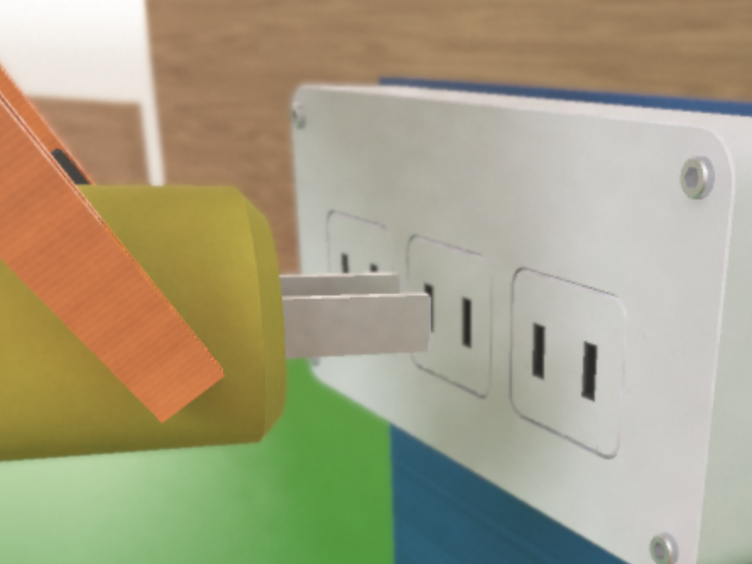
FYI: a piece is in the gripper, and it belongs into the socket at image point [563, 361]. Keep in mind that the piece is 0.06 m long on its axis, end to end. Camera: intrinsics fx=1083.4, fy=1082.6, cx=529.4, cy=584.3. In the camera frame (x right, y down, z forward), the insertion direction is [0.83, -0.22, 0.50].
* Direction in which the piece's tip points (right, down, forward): [0.93, -0.12, 0.35]
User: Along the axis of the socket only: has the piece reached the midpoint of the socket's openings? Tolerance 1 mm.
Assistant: No
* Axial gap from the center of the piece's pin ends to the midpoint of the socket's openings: 29.6 mm
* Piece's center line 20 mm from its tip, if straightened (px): (250, 328)
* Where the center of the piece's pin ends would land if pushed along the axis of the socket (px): (614, 288)
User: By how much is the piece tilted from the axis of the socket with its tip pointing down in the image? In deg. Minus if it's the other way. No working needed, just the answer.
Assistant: 4
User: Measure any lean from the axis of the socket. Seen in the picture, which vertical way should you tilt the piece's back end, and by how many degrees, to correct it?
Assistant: Down, 4°
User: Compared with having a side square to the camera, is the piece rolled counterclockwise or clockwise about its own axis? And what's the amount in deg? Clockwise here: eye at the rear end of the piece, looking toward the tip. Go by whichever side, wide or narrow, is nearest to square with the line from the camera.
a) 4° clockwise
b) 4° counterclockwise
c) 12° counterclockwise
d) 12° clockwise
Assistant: d
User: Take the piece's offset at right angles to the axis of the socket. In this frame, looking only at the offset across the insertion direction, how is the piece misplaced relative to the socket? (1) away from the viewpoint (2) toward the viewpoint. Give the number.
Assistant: 2
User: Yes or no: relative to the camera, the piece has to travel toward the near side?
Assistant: No
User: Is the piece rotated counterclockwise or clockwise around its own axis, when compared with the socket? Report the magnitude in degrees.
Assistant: 0°
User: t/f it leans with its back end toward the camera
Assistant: false
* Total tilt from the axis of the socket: 12°
